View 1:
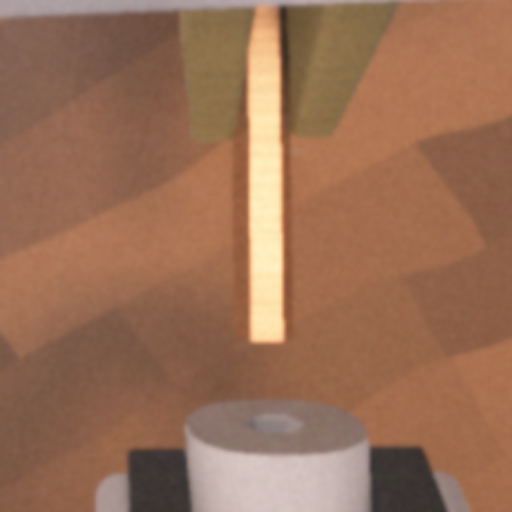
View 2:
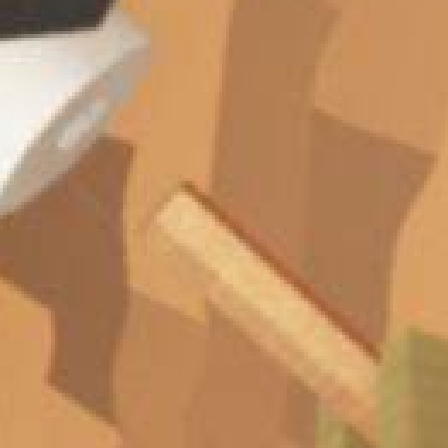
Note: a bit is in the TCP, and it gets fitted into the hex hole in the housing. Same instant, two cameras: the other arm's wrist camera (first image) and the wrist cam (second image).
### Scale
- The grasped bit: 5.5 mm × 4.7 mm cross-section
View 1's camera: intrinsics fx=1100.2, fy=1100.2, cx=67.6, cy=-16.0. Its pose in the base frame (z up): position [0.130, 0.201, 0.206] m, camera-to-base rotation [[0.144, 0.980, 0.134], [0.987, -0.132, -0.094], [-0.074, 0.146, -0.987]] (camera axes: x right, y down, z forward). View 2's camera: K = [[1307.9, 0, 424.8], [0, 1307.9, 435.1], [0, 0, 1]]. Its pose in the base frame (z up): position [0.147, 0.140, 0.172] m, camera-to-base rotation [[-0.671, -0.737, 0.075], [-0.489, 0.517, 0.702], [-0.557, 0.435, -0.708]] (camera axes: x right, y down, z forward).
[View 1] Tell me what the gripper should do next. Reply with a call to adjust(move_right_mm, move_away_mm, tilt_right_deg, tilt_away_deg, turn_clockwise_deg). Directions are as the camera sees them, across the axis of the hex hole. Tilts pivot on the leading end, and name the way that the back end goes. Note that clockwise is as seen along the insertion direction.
adjust(0.7, 0.9, -1, -4, 0)
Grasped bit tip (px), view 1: [263, 339]
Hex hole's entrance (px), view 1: [274, 423]
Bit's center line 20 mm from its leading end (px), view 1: [261, 119]
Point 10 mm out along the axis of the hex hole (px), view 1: [270, 313]
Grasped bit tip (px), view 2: [160, 205]
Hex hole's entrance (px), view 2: [78, 127]
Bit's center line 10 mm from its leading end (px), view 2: [268, 301]
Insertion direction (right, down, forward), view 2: [-0.72, -0.68, -0.15]
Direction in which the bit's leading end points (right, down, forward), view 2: [-0.73, -0.65, -0.22]
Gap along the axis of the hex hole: 8 mm
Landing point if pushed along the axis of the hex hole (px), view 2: [75, 125]
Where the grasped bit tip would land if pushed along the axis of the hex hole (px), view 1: [266, 426]
